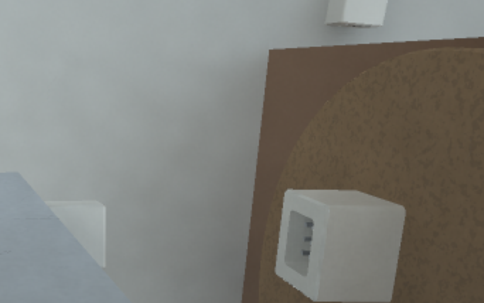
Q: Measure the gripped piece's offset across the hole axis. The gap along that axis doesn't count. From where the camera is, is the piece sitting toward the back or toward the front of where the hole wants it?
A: front

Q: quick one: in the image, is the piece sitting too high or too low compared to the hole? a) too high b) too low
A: a
